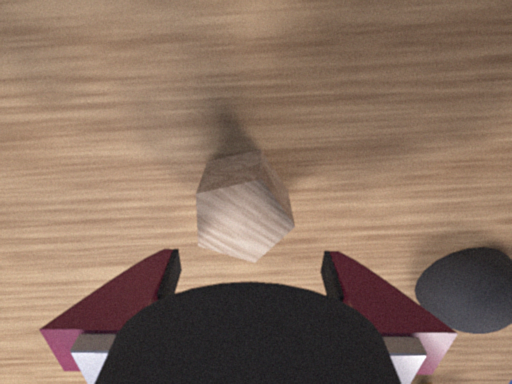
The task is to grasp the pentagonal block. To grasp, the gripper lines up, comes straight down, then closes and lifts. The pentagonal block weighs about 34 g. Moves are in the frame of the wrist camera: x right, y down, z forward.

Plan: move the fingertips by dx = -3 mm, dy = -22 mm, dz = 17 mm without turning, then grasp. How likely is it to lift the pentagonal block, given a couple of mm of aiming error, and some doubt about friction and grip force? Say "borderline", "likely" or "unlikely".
likely

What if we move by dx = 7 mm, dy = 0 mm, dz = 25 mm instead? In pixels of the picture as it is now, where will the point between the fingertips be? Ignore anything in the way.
(264, 249)

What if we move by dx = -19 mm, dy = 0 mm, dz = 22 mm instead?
(216, 250)
